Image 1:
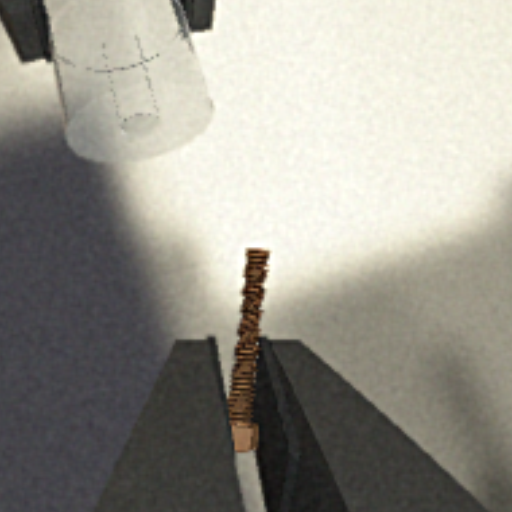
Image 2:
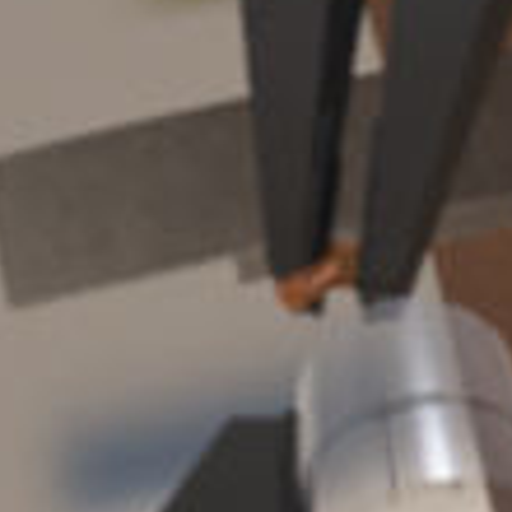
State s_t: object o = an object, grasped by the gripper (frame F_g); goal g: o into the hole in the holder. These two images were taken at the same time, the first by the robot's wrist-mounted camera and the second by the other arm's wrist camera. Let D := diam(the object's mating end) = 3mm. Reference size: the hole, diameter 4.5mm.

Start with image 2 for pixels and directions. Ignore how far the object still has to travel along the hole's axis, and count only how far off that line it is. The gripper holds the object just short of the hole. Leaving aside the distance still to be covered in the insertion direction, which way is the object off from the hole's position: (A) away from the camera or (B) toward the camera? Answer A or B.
B
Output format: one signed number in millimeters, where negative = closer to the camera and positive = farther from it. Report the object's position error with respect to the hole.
-2
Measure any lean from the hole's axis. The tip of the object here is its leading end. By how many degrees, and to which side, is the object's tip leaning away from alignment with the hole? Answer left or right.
16 degrees, left
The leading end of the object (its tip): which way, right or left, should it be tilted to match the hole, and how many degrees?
Right, 16°
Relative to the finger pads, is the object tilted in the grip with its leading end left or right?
left
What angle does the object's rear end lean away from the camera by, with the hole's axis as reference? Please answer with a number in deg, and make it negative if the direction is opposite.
+17
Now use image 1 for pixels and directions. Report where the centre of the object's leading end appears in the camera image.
[258, 249]
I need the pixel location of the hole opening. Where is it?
[140, 126]
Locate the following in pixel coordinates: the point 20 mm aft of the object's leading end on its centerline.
[235, 436]
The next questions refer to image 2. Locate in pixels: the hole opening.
[409, 398]
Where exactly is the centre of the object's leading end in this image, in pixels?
[291, 294]
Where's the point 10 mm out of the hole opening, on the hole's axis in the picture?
[398, 338]
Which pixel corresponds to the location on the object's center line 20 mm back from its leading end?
[348, 265]
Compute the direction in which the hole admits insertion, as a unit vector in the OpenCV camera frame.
[0.00, 0.59, -0.81]
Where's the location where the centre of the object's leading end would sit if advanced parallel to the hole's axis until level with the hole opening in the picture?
[291, 390]
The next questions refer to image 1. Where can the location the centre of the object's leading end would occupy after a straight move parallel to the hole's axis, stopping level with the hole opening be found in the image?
[218, 110]
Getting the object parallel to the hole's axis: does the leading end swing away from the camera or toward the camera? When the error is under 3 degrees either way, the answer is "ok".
away
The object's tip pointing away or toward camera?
toward
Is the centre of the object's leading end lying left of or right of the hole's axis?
right
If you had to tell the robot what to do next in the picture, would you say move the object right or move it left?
I'd say move it left.
